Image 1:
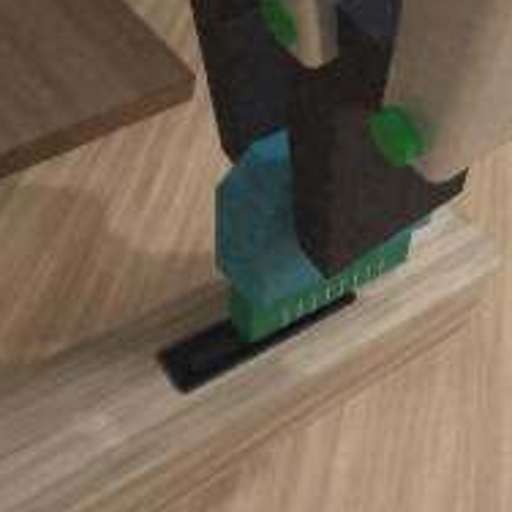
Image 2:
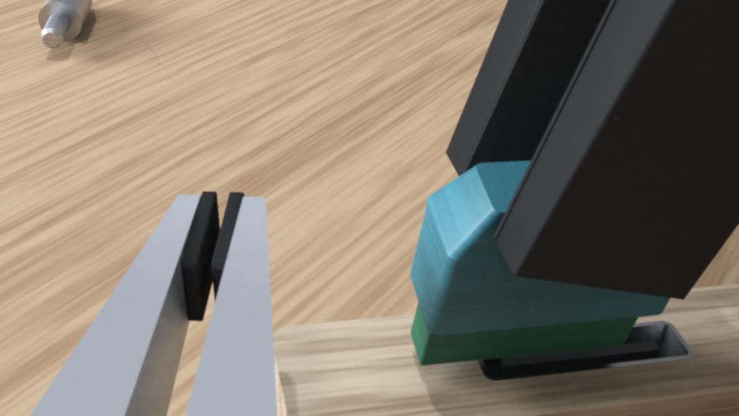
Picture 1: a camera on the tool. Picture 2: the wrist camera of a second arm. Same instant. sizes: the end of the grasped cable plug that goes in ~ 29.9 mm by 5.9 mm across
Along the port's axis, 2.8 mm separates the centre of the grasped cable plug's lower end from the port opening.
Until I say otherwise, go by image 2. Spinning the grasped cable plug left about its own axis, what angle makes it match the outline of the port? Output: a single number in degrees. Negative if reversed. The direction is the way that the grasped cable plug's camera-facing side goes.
-0.5
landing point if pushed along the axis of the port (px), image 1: [318, 299]
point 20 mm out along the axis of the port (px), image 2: [618, 236]
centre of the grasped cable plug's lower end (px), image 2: [518, 339]
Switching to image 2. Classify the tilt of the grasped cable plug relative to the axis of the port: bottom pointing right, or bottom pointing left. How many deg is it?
left, 5.3 degrees
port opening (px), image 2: [583, 349]
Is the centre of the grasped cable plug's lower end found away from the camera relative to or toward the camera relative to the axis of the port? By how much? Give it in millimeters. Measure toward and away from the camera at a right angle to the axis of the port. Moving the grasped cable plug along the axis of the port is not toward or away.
toward, 5.1 mm
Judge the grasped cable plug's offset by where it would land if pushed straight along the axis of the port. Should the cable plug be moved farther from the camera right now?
Yes
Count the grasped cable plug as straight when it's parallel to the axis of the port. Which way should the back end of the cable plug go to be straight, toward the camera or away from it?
Away from the camera, by 8.3°.
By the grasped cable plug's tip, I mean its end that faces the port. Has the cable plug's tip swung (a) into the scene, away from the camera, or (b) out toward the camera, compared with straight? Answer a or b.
a
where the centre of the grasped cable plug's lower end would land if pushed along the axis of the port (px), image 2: [514, 353]
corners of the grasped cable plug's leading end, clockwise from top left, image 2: [409, 331], [608, 313], [624, 346], [419, 367]
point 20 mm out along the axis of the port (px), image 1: [281, 242]
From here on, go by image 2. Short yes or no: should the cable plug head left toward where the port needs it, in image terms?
No
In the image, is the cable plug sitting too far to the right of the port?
No
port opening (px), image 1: [260, 325]
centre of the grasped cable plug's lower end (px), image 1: [321, 288]
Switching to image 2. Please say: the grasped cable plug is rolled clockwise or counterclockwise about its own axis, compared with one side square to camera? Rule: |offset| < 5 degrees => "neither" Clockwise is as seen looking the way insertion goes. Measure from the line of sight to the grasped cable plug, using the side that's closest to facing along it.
counterclockwise
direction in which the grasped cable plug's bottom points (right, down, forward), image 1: [-0.10, 0.78, 0.62]
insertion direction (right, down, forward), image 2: [-0.09, 0.82, 0.57]
